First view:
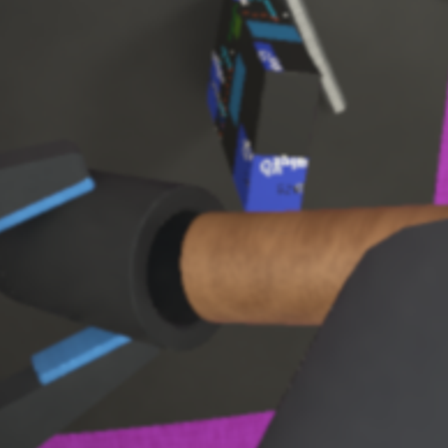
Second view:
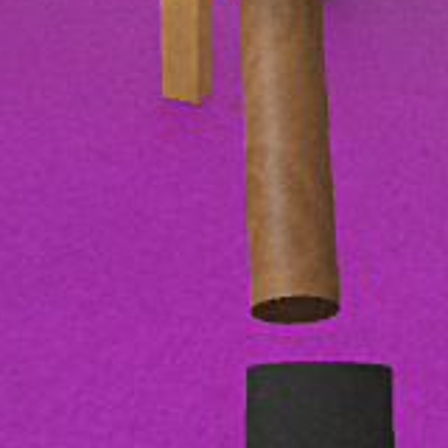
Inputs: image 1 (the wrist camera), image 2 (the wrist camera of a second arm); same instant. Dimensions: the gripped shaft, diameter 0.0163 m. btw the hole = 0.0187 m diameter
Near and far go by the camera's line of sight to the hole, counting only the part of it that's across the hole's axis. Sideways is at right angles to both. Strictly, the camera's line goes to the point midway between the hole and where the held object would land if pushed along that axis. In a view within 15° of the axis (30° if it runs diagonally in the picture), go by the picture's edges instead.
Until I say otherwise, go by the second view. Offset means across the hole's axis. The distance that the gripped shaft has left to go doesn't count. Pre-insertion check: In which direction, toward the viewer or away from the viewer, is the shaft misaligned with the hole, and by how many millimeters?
Toward the viewer, 3.2 mm
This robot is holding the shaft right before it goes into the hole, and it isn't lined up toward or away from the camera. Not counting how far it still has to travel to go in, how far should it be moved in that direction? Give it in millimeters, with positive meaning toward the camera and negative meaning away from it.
-3.2 mm
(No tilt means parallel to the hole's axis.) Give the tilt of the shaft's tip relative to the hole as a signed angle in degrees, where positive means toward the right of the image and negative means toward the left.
+3°
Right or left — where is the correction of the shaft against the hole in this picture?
Right
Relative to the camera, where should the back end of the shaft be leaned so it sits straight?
Toward the camera
